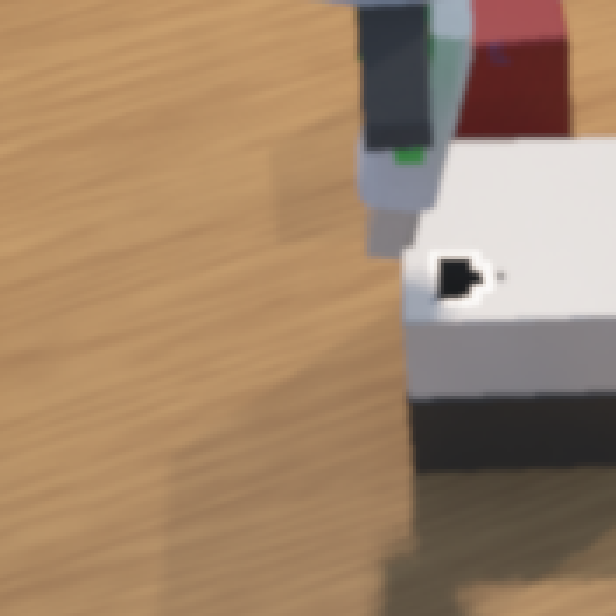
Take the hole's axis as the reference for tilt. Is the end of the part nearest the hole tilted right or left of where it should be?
left
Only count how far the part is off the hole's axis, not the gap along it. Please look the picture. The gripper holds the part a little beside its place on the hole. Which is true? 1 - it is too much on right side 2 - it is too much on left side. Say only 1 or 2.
2
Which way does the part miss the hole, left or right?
left
